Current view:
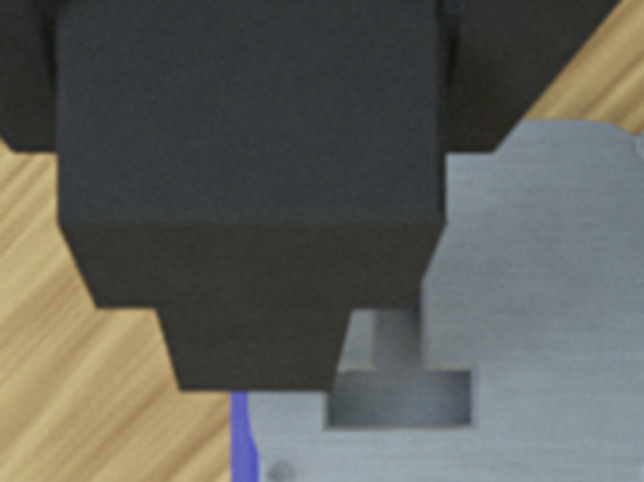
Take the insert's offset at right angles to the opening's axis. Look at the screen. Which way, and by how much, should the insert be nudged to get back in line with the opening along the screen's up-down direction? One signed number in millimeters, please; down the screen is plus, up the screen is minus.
+2 mm

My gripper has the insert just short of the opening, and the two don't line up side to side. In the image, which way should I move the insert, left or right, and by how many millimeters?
Right, 24 mm

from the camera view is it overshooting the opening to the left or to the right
to the left

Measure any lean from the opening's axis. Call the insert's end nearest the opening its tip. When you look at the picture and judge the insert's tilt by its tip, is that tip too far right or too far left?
The tip is too far left.

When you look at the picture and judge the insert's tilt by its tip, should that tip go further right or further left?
The tip should go further right.

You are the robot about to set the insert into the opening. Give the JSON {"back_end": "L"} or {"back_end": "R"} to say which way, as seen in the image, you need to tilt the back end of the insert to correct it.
{"back_end": "L"}

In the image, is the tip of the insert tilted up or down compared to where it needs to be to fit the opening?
down
